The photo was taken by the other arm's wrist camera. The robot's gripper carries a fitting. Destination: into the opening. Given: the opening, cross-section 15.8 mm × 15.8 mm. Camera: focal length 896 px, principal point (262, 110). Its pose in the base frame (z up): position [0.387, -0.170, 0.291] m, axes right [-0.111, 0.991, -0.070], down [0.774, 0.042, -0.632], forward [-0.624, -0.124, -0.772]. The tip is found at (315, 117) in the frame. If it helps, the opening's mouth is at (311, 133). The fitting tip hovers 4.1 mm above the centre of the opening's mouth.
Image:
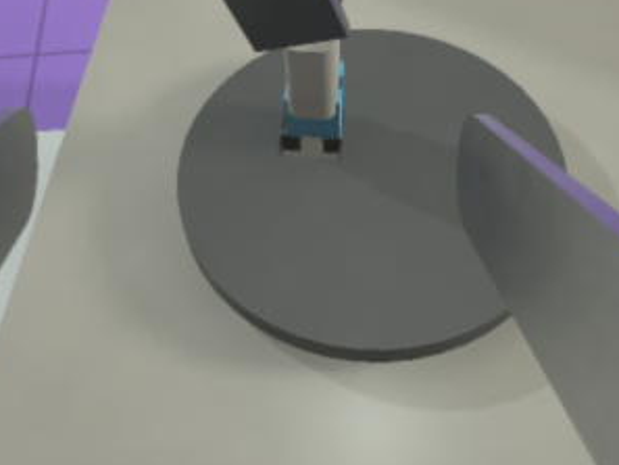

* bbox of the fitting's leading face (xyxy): [288, 97, 342, 138]
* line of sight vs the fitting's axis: 38.8°
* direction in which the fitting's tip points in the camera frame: [0.07, 0.63, 0.77]
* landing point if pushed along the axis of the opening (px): (316, 127)
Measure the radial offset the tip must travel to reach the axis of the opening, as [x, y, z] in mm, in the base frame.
[2.1, -1.1, 0.0]
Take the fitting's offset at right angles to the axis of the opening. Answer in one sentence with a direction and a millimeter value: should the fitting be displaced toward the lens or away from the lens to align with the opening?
It should be displaced 2.0 mm toward the lens.
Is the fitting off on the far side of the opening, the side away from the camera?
Yes
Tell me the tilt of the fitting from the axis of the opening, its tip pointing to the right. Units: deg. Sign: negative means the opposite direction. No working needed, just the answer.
0.0
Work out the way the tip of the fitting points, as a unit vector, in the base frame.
[0.00, 0.00, -1.00]
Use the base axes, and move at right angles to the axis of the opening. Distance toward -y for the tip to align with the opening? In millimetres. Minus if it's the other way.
1.1
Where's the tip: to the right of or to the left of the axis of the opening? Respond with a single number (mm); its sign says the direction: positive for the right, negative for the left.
1.4
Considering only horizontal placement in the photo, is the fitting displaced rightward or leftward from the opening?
It's displaced rightward.
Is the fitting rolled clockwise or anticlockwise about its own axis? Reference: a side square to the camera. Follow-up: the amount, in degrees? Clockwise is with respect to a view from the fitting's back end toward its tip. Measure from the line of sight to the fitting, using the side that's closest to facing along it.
clockwise, 7.0°
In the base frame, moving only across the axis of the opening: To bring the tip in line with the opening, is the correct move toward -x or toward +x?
+x
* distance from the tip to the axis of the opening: 2.4 mm
